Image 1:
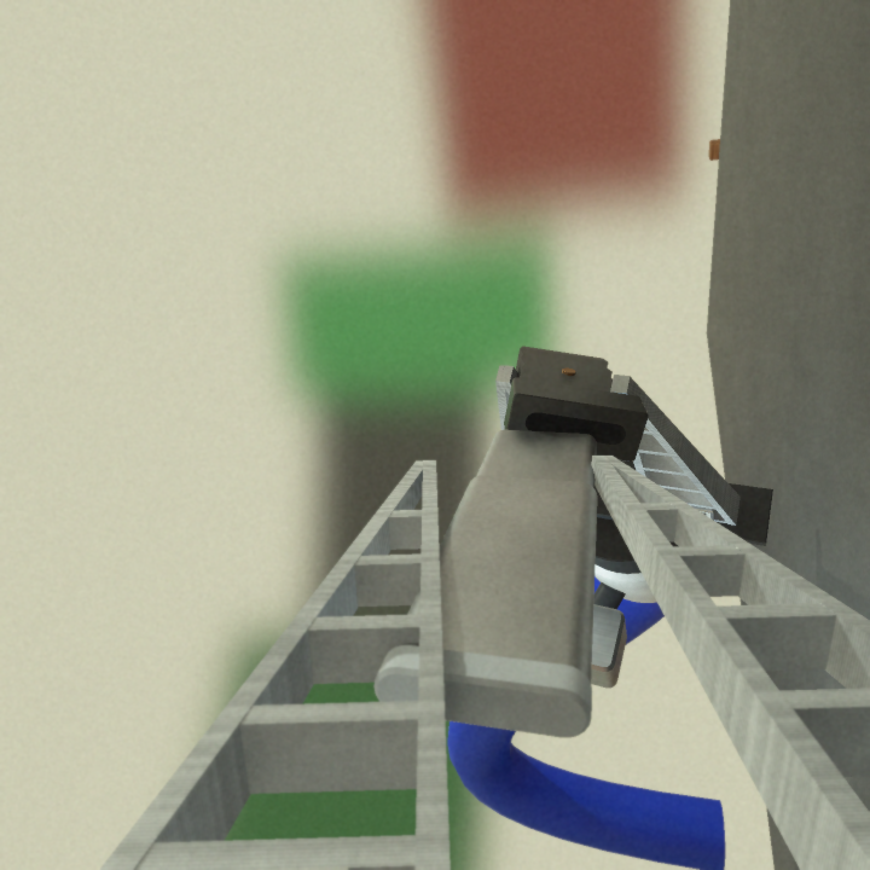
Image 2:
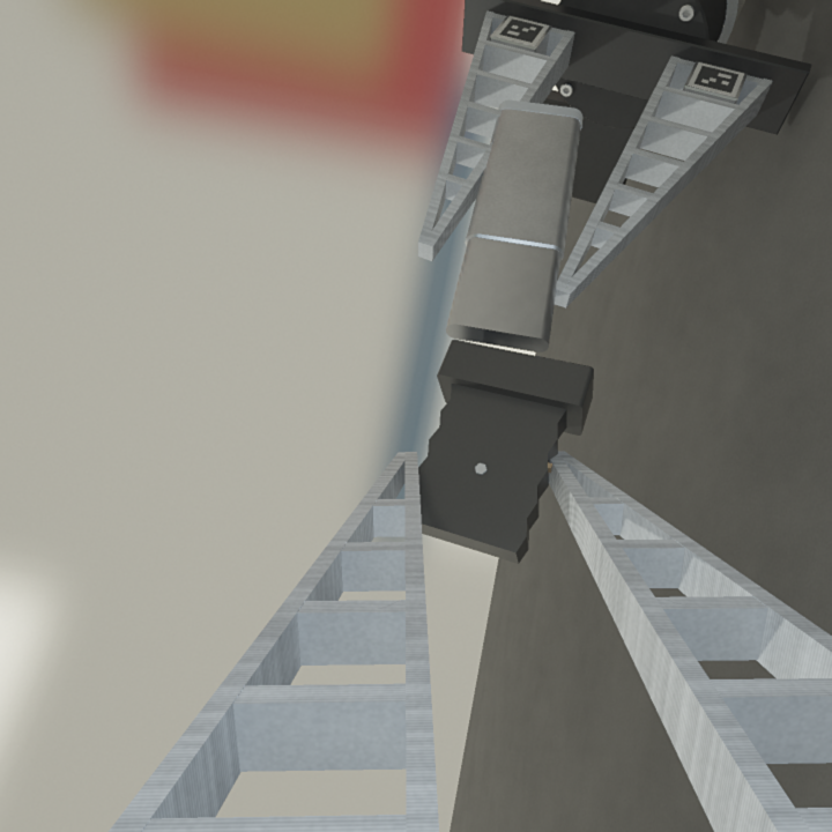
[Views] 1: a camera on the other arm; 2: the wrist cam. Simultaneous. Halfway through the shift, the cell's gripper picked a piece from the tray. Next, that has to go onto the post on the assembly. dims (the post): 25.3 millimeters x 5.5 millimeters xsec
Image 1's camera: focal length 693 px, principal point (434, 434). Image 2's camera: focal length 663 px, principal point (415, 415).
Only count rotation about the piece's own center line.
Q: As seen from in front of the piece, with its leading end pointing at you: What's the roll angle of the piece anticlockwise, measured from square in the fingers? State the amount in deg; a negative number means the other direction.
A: -13
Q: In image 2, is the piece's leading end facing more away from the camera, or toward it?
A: away
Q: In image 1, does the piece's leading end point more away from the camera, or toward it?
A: toward
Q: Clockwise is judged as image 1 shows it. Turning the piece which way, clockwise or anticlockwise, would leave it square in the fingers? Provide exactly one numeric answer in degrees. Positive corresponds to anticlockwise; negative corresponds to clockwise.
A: 13
